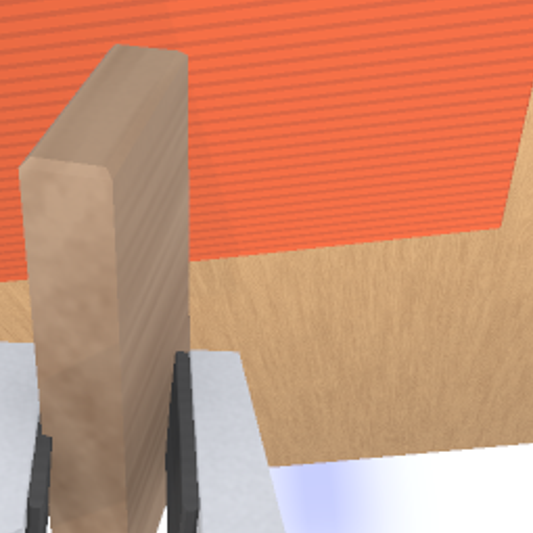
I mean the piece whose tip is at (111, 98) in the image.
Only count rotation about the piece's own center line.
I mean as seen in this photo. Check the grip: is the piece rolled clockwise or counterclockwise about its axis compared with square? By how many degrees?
Clockwise, 17 degrees

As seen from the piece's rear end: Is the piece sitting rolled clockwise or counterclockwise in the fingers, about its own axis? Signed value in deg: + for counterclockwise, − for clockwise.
17
